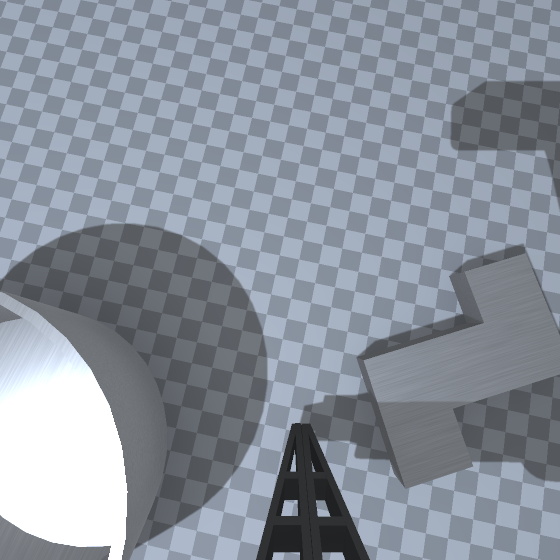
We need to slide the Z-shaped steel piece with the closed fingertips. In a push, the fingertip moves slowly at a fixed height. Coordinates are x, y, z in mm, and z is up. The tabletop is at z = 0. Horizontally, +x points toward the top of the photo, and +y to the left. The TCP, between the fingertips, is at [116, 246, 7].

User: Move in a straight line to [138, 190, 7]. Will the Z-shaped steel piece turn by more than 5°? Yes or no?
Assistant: No

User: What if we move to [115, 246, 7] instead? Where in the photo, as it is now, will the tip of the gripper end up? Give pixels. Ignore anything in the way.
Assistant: [300, 431]
